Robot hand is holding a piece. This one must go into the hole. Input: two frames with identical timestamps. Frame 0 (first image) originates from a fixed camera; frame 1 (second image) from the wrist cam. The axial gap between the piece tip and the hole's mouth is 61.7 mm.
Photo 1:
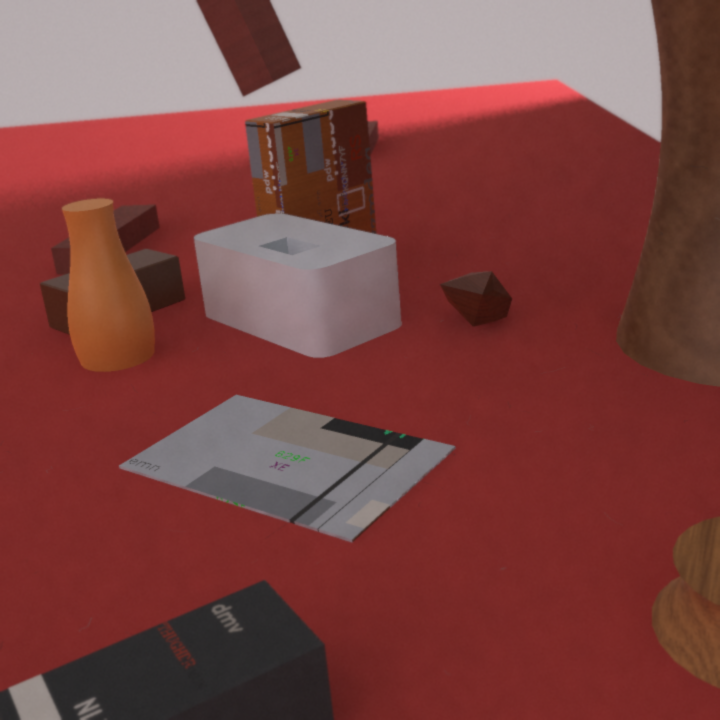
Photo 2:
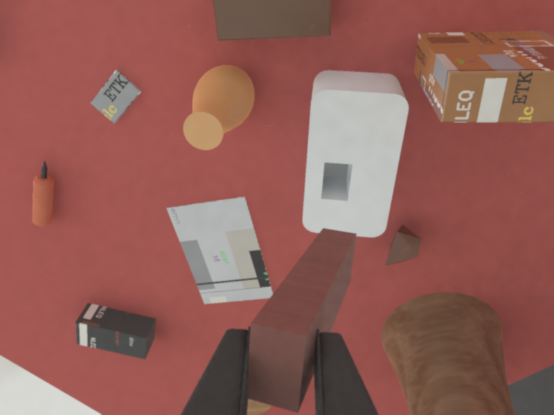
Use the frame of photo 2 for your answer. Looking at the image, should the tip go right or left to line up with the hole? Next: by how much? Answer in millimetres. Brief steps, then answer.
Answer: Tip at (336, 255), hole at (336, 182)
Gap along the axis ≈ 61.7 mm
Pushed straight in, it lands at (336, 183)
Its miss has a component of 0.3 px left
Scale that way ≈ 1.91 px/mm
Offset = 0.3 / 1.91 = 0.2 mm
Final answer: 0.2 mm right
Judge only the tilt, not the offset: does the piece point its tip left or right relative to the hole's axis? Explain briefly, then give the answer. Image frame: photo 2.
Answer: Tip at (336, 255)
50 mm back along its center line: (308, 307)
If it were straight, that would be at (337, 350)
The difference has a component of 28.8 px left
At about 3.17 px/mm, that's 28.8 / 3.17 = 9.1 mm
Its tail end leans asin(9.1 / 50) = 10° that way, so its tip points right
Final answer: right
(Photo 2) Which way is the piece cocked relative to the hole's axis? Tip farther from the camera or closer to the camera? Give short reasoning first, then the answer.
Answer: Tip at (336, 255)
50 mm back along its center line: (308, 307)
If it were straight, that would be at (337, 350)
The difference has a component of 34.2 px closer to the camera
At about 2.25 px/mm, that's 34.2 / 2.25 = 15.2 mm
Its tail end leans asin(15.2 / 50) = 18° that way, so its tip points farther from the camera
Final answer: farther
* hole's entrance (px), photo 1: (289, 245)
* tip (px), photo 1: (272, 82)
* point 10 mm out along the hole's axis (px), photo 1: (286, 220)
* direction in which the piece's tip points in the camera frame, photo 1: [0.42, 0.86, 0.29]
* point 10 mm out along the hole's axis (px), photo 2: (336, 191)
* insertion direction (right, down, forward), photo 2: [0.11, -0.52, 0.85]
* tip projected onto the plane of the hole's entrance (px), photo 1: (290, 246)
